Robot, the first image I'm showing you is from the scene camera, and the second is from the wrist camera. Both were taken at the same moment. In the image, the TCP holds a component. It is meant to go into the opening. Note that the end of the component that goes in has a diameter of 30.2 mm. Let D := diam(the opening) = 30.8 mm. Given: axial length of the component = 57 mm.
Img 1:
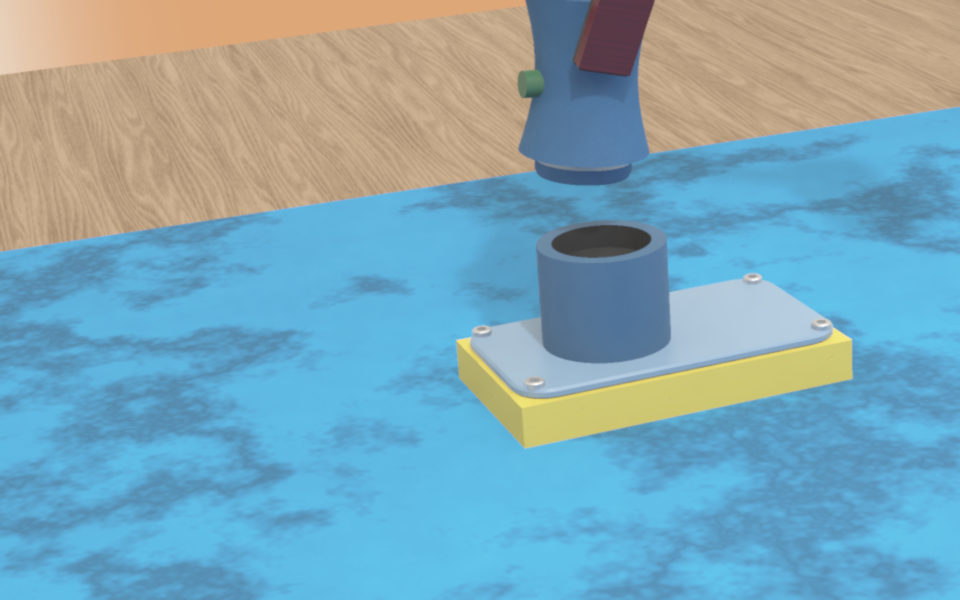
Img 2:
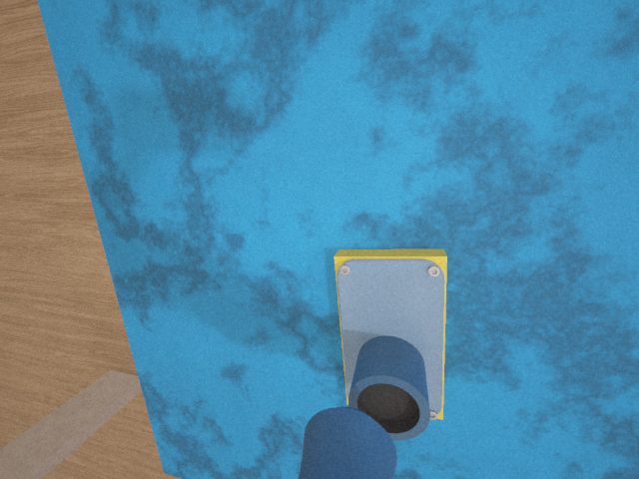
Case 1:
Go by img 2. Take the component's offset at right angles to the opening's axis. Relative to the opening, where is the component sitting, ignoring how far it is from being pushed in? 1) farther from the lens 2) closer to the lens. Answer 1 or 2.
1
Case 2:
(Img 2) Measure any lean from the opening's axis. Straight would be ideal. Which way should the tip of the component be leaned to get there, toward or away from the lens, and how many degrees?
Toward the lens, 5°
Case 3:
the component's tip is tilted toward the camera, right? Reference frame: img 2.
no
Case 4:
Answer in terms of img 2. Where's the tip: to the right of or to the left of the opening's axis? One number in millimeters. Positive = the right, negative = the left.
-15
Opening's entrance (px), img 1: [601, 241]
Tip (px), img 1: [582, 172]
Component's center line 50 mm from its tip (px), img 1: [588, 13]
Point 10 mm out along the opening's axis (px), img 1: [599, 210]
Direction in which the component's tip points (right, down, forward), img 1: [-0.02, 0.94, 0.33]
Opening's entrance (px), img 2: [387, 409]
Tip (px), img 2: [351, 434]
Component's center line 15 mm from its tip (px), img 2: [345, 466]
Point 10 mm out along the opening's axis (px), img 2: [386, 427]
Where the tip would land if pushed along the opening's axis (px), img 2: [357, 402]
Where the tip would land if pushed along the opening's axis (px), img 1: [586, 226]
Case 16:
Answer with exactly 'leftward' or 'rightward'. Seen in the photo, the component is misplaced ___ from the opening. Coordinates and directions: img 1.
leftward
